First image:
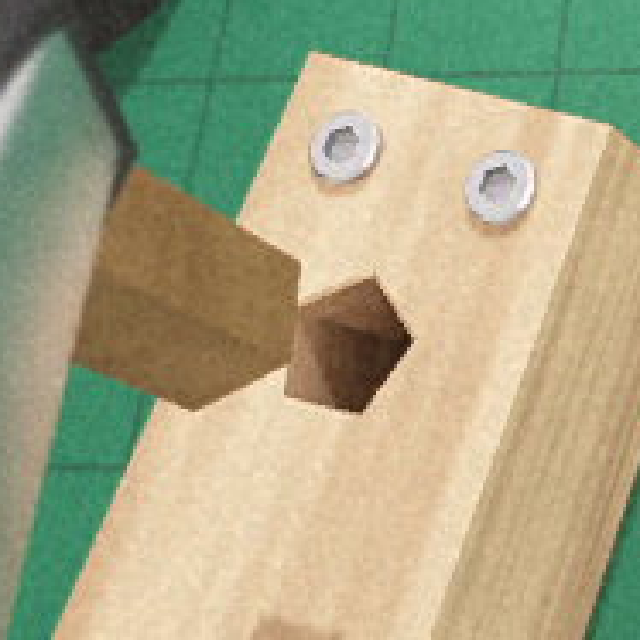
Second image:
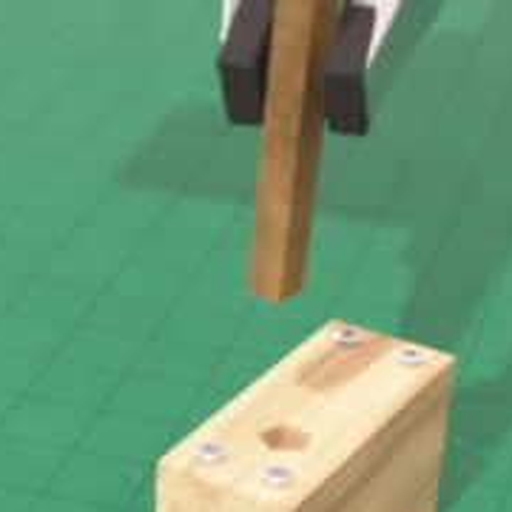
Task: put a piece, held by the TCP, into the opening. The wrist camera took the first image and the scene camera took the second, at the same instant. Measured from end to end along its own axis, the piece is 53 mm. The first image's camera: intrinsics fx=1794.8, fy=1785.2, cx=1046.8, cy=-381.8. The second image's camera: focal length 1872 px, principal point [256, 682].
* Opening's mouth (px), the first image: [342, 346]
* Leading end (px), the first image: [230, 323]
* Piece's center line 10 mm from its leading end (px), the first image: [124, 271]
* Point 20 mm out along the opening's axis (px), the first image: [190, 301]
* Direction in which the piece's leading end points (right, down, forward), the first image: [0.13, 0.57, 0.81]
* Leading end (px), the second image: [273, 286]
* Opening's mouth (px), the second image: [286, 437]
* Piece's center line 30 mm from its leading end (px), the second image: [295, 90]
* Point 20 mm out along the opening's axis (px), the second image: [295, 314]
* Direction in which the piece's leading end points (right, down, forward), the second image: [-0.09, 0.70, 0.70]
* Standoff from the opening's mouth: 23.0 mm
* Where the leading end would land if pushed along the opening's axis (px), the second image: [263, 427]
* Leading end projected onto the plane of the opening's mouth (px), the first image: [399, 372]

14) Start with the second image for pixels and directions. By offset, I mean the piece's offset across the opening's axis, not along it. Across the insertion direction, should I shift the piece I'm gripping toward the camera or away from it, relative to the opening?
I should shift it toward the camera.

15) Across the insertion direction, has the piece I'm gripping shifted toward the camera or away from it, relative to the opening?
It has shifted away from the camera.

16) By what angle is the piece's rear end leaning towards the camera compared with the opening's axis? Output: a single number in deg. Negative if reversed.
7

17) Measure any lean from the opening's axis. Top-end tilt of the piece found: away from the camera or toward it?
The top end is tilted 7° toward the camera.

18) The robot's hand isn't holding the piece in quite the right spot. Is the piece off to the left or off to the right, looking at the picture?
It's off to the left.

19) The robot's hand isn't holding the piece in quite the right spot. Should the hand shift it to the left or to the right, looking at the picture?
It should shift it to the right.

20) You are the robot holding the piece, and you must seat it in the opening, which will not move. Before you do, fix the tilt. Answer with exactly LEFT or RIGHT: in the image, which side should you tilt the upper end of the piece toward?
LEFT
